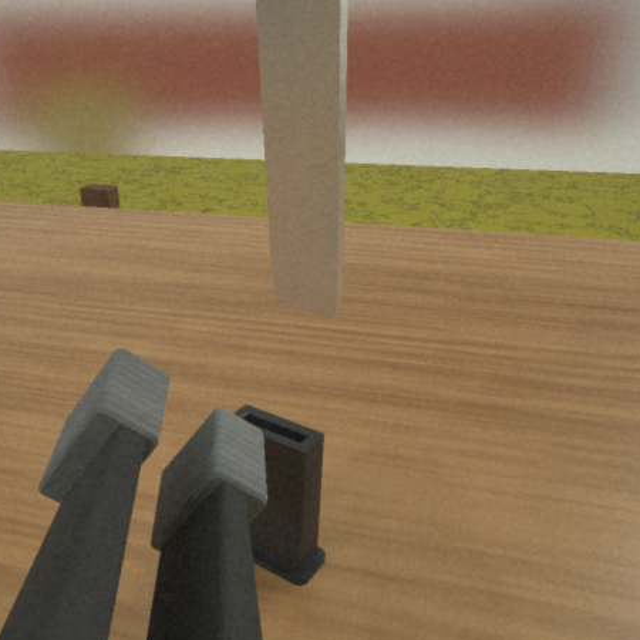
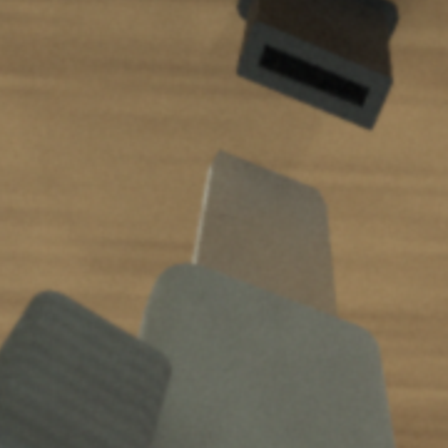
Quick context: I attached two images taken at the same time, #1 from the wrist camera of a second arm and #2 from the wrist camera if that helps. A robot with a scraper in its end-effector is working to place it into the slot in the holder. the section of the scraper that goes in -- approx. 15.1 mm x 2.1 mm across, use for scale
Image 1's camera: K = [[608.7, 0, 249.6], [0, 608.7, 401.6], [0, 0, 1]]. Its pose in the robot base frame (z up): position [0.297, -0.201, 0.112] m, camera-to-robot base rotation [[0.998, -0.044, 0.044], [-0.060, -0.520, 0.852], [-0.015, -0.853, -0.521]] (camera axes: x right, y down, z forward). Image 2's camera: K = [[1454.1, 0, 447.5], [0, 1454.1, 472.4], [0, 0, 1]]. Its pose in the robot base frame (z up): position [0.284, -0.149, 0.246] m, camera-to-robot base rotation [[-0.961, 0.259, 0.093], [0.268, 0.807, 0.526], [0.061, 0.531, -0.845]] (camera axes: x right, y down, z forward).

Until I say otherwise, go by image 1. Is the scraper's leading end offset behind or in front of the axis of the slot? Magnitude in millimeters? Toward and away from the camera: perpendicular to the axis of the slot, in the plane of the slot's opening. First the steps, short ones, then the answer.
Image 1: tip at (307, 310), slot at (273, 426)
Image 2: tip at (268, 173), slot at (314, 77)
Let g be the gap along the axis, d the offset away from image 1's camera, and s the offset to the right in image 1
s ≈ 6.5 mm
In image 1 it looks 23.6 mm out along the axis: 0.83 g + 0.56 d - 0.02 s = 23.6
In image 2 it looks 12.5 mm out along the axis: 0.29 g + 0.93 d + 0.23 s = 12.5
Solving: g = 26.1 mm, d = 3.7 mm
So: Behind, 3.7 mm
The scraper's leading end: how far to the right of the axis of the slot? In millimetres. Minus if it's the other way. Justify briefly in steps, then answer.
Tip at (307, 310), slot at (273, 426)
Gap along the axis ≈ 26.1 mm
Pushed straight in, it lands at (303, 418)
Its miss has a component of 29.4 px to the right
Scale that way ≈ 4.51 px/mm
Offset = 29.4 / 4.51 = 6.5 mm
So: 6.5
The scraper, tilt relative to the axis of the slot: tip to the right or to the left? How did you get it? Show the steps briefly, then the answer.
Tip at (307, 310)
30 mm back along its center line: (303, 155)
If it were straight, that would be at (312, 151)
The difference has a component of 9.4 px to the left
At about 5.75 px/mm, that's 9.4 / 5.75 = 1.6 mm
Its rear end leans asin(1.6 / 30) = 3° that way, so its tip points to the right
So: Right
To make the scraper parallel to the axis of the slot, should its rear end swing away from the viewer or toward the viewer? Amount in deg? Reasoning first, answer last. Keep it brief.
Tip at (307, 310)
30 mm back along its center line: (303, 155)
If it were straight, that would be at (312, 151)
The difference has a component of 2.7 px toward the viewer
At about 1.0 px/mm, that's 2.7 / 1.0 = 2.7 mm
Its rear end leans asin(2.7 / 30) = 5° that way, so its tip points away from the viewer
So: Away, 5°
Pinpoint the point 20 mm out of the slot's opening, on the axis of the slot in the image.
(274, 344)
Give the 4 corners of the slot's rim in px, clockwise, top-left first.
(240, 418), (248, 412), (308, 435), (300, 442)
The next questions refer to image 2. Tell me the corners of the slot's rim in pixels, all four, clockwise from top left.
(266, 44), (370, 89), (362, 108), (258, 65)
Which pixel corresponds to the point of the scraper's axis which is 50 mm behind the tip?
(263, 304)
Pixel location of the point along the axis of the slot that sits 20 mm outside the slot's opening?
(312, 122)
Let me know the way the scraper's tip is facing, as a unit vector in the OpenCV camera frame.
[-0.10, -0.45, 0.89]
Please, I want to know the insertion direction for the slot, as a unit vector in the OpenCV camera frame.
[-0.06, -0.53, 0.85]
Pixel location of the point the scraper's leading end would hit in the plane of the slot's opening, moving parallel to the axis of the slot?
(275, 109)
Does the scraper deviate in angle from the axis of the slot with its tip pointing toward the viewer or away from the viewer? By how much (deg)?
Away, 6°
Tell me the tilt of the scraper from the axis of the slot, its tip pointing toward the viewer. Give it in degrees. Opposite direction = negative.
-6
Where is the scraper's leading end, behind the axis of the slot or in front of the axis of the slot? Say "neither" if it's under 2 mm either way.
Behind
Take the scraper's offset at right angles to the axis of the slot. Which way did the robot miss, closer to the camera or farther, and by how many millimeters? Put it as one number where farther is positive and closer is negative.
+5.4 mm
